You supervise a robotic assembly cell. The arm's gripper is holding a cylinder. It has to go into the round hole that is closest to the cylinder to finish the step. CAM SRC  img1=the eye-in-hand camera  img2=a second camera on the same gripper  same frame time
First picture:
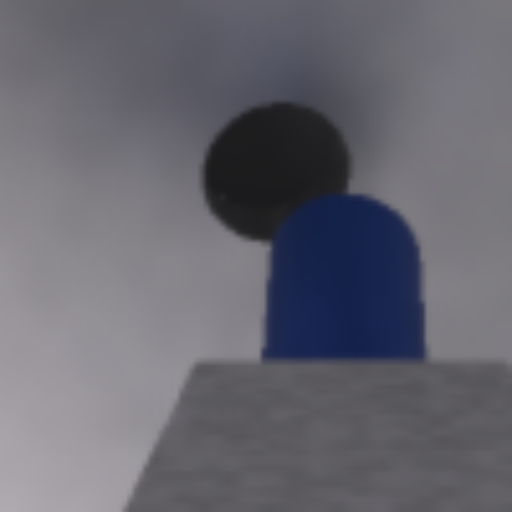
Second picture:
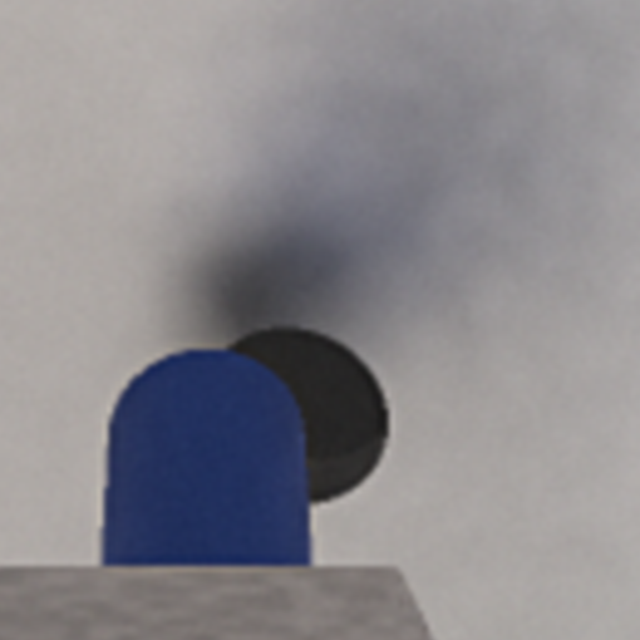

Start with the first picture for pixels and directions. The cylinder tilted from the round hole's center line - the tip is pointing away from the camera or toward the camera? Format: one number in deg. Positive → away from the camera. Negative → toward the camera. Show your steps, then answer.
Tip at [345, 252]
10 mm back along its center line: [344, 356]
If it were straight, that would be at [387, 354]
The difference has a component of 13.2 px toward the camera
At about 19.52 px/mm, that's 13.2 / 19.52 = 0.7 mm
Its rear end leans asin(0.7 / 10) = 4° that way, so its tip points away from the camera
Answer: +4
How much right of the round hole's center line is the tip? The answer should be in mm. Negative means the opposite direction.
+1.7
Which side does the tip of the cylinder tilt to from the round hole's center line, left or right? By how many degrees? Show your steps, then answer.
Tip at [345, 252]
10 mm back along its center line: [344, 356]
If it were straight, that would be at [387, 354]
The difference has a component of 40.7 px left
At about 22.27 px/mm, that's 40.7 / 22.27 = 1.8 mm
Its rear end leans asin(1.8 / 10) = 10° that way, so its tip points right
Answer: Right, 10°
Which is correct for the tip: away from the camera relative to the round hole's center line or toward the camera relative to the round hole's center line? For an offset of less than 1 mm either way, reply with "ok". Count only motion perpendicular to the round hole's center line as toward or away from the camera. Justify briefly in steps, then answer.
The first picture: tip at [345, 252], round hole at [276, 173]
The second picture: tip at [205, 425], round hole at [293, 416]
Let g be the gap along the axis, d the offset away from the first picture's camera, and s the offset to the right in the first picture
s ≈ 1.7 mm
In the first picture it looks 4.8 mm out along the axis: 0.45 g + 0.89 d - 0.01 s = 4.8
In the second picture it looks 1.5 mm out along the axis: 0.47 g - 0.7 d + 0.54 s = 1.5
Solving: g = 5.3 mm, d = 2.7 mm
Answer: Away
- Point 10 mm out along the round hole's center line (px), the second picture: [248, 540]
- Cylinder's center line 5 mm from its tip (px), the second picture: [206, 489]
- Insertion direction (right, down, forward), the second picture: [0.19, -0.23, 0.95]
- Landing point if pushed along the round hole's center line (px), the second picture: [231, 364]
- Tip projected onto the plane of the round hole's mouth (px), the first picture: [325, 205]
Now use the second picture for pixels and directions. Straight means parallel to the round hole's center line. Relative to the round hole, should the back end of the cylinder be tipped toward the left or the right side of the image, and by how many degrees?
Toward the left side, 11 degrees
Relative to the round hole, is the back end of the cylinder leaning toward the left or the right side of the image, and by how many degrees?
Toward the right side, 11 degrees
